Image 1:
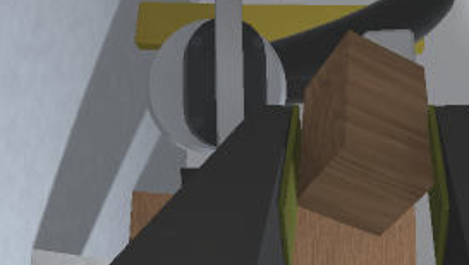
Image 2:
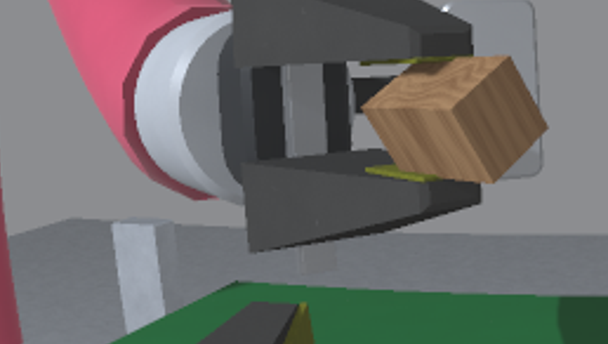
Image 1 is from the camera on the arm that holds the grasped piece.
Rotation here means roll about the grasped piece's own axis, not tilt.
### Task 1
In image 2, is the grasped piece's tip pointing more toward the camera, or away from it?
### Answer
Toward

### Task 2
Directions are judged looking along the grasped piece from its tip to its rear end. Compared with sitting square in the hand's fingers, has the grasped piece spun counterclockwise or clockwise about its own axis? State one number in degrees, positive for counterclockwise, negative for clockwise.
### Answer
32
